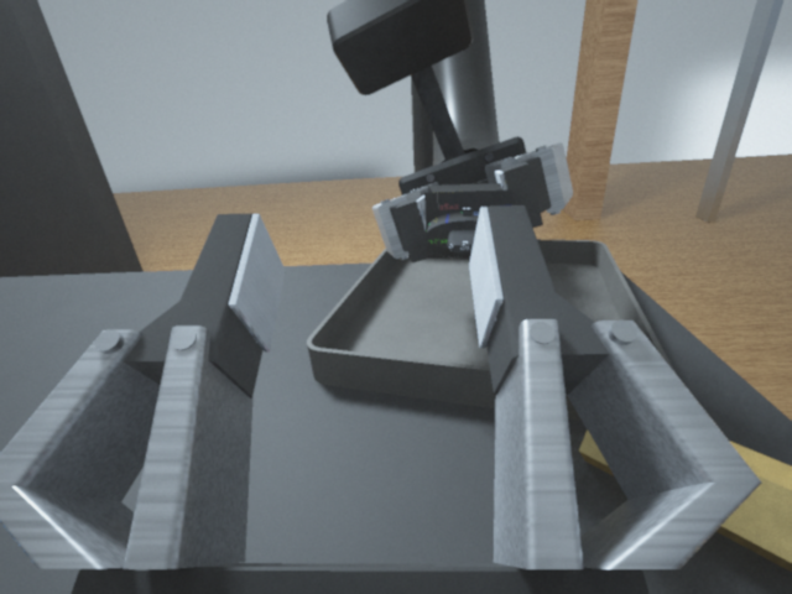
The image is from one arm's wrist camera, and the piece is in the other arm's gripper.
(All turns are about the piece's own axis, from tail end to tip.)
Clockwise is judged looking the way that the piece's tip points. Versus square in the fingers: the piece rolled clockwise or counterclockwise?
counterclockwise
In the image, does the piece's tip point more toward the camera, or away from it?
toward
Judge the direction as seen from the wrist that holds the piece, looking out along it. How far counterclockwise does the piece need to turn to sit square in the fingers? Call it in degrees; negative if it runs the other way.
-16
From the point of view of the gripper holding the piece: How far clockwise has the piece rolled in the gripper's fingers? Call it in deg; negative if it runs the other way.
-16
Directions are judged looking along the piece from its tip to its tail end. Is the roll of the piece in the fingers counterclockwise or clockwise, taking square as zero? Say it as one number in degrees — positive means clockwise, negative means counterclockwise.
+16
